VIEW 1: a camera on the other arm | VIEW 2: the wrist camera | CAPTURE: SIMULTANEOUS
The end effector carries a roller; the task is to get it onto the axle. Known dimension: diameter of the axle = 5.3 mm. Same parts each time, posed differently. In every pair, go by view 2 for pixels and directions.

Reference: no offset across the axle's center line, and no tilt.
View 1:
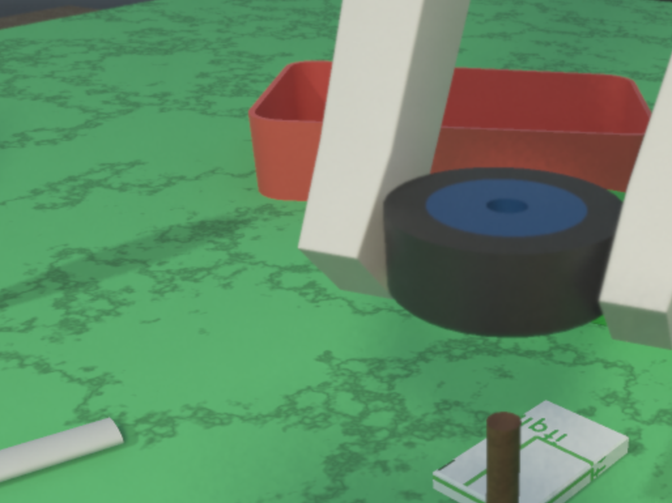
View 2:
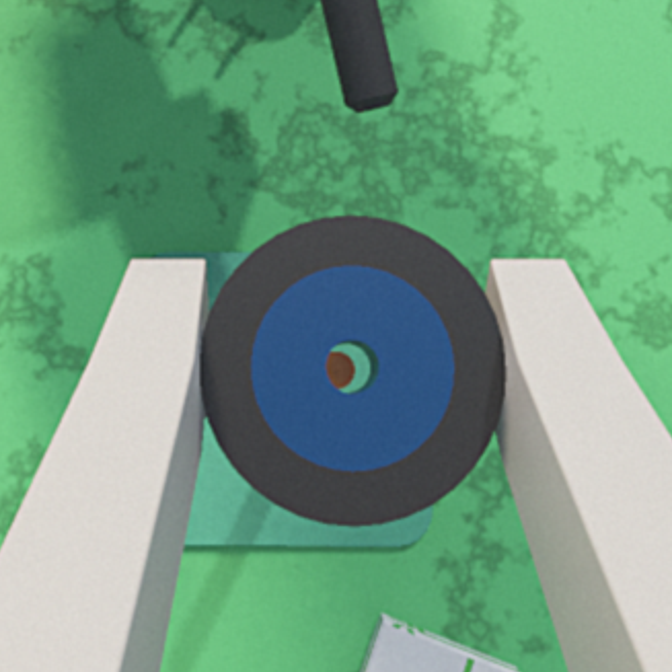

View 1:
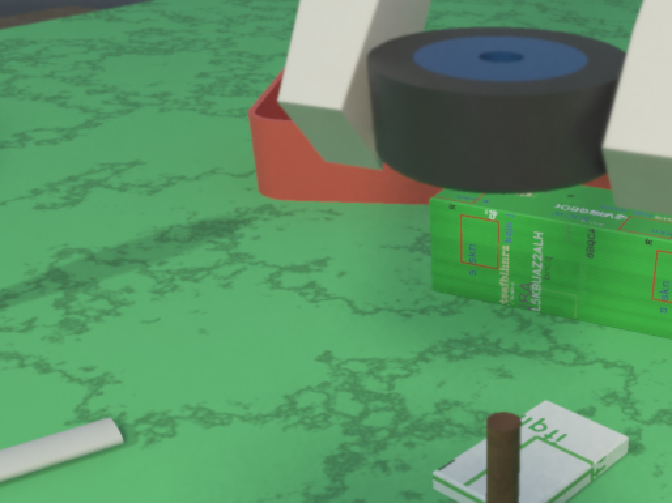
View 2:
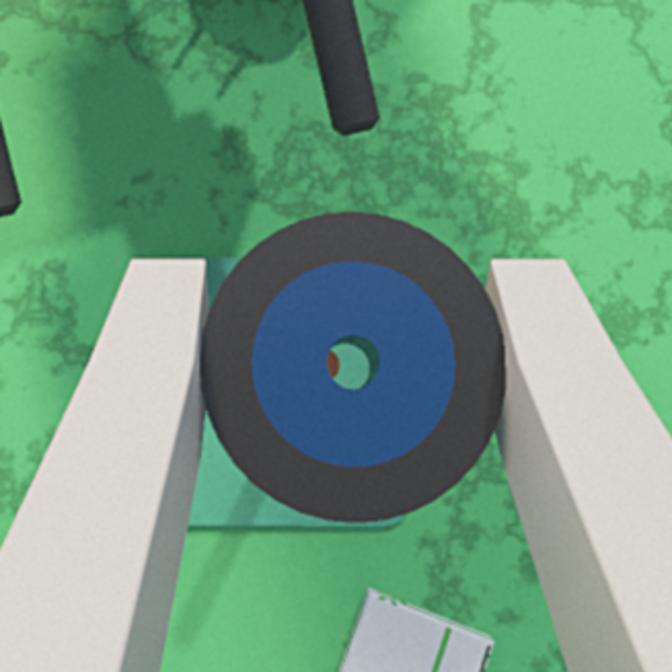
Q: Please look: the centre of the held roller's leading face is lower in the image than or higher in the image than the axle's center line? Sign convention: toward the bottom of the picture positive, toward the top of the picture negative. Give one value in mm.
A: +1.0
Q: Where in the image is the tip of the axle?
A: [323, 364]
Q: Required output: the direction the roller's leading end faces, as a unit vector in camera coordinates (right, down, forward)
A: [-0.02, 0.21, 0.98]

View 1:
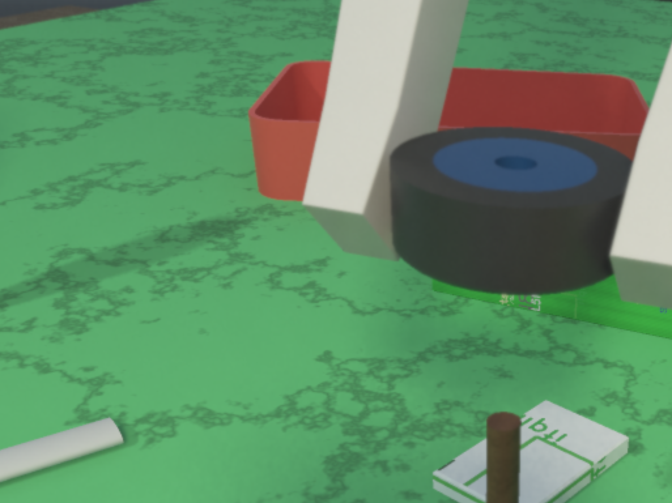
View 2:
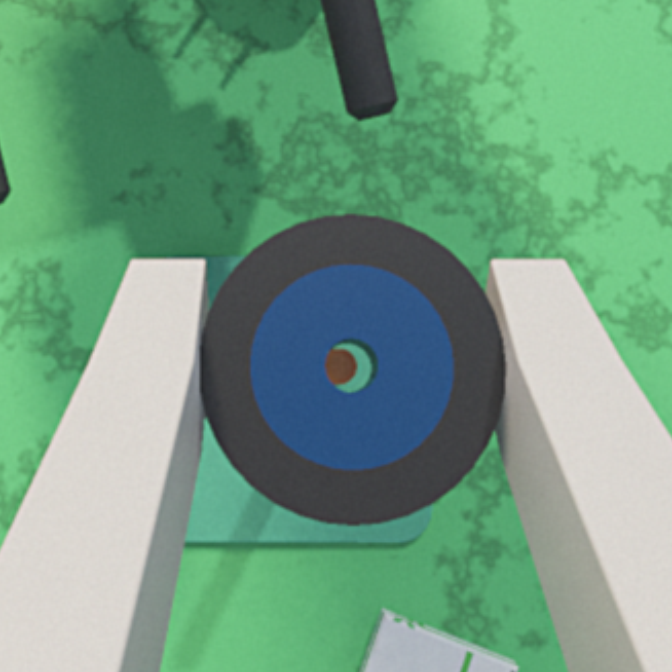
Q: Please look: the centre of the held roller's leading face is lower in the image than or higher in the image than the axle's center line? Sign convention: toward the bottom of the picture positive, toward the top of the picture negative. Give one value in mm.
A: +1.0
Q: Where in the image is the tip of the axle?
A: [339, 366]
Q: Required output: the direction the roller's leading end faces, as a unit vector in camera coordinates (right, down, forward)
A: [0.02, 0.18, 0.98]
